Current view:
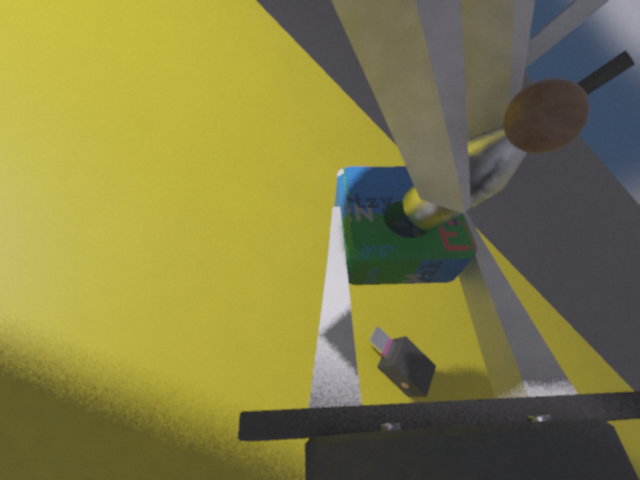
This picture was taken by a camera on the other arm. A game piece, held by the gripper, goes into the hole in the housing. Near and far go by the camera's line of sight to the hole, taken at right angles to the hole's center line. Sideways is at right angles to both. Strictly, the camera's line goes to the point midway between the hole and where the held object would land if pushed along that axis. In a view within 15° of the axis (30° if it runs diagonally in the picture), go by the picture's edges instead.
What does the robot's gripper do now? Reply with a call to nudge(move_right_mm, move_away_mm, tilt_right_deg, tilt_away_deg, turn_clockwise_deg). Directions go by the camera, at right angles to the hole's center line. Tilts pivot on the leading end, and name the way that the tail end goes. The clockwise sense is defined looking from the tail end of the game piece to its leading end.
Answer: nudge(-3.7, 0.2, -18, 7, 0)
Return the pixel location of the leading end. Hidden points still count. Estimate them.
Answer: (424,208)
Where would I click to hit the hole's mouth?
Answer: (407,218)
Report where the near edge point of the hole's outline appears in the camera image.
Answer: (399,235)
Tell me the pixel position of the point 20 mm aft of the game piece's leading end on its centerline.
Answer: (467,175)
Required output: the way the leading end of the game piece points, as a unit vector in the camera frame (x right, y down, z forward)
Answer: [-0.26, 0.34, 0.91]
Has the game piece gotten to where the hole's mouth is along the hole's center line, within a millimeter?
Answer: No
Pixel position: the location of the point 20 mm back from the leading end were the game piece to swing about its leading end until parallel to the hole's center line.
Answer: (447,159)
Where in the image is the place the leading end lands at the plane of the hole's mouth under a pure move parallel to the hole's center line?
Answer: (417,223)
